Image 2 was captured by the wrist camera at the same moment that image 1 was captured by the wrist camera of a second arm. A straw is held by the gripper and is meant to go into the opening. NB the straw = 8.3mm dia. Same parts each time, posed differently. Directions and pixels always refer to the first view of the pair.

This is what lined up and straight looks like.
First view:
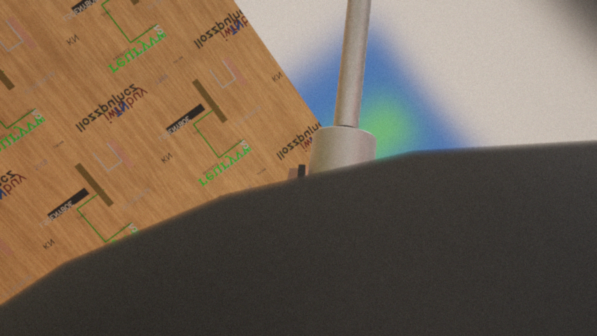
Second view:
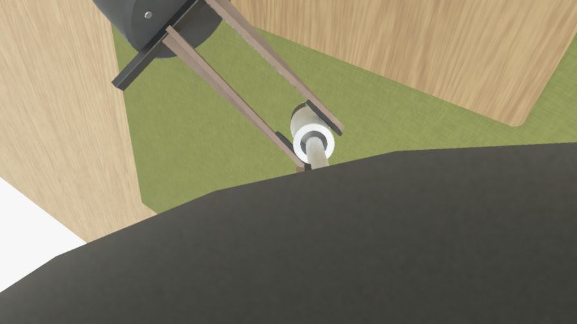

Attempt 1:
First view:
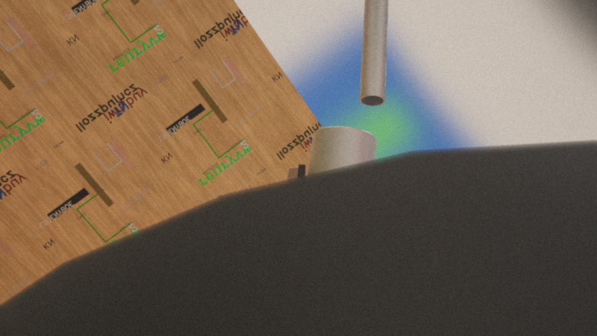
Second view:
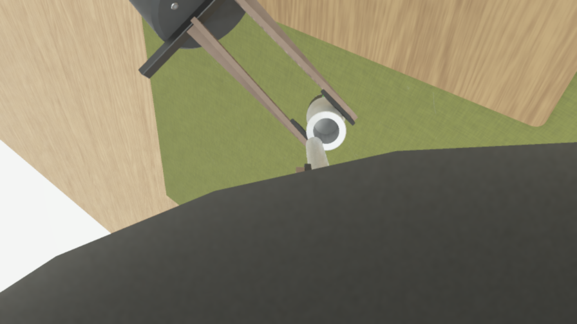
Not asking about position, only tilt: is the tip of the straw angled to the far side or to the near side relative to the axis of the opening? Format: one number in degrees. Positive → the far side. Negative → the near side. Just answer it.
-2

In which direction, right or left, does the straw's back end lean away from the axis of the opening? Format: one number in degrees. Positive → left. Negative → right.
+3
